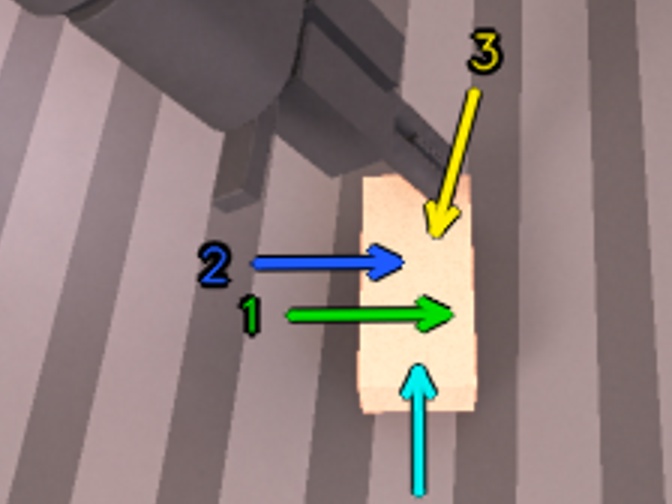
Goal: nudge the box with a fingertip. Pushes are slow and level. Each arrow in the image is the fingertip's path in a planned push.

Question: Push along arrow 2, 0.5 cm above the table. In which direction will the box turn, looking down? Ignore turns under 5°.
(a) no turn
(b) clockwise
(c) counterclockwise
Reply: b
